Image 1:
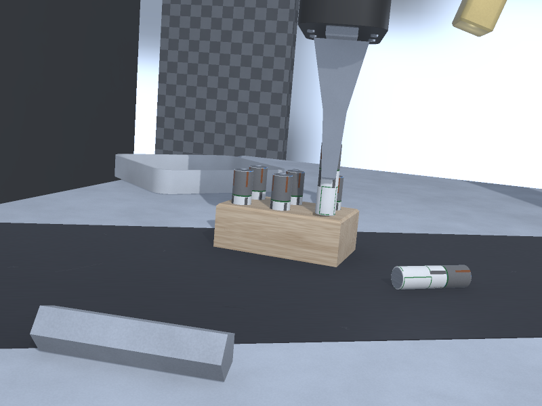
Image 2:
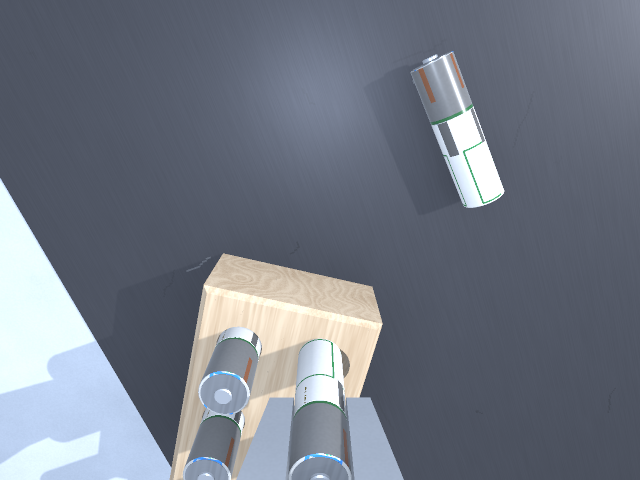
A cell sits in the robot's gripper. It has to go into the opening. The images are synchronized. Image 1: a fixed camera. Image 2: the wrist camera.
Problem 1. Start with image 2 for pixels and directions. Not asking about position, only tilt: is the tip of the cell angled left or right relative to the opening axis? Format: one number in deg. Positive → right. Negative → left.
0
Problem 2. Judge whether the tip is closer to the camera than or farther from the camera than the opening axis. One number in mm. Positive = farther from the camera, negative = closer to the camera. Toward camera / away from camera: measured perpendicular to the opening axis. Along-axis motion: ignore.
-3
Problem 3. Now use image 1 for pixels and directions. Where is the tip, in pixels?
(325, 214)
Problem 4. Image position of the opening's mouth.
(320, 214)
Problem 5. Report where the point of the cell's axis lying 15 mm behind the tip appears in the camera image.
(327, 193)
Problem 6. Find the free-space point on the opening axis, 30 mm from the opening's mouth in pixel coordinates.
(324, 171)
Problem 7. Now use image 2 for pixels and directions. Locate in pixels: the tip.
(320, 357)
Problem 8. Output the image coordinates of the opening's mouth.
(327, 365)
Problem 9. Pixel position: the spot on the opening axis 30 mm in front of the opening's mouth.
(328, 429)
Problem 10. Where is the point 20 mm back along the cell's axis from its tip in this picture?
(320, 395)
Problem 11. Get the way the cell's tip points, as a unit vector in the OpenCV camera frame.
[0.00, -0.30, 0.95]
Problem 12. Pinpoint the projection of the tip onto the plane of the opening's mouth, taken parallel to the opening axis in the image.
(320, 356)
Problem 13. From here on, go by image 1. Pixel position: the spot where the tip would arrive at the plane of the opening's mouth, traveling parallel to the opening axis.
(325, 214)
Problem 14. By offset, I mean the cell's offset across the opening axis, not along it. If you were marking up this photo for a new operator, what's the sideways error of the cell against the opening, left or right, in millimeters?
Right, 3 mm
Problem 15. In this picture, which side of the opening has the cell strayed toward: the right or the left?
It has strayed toward the right.
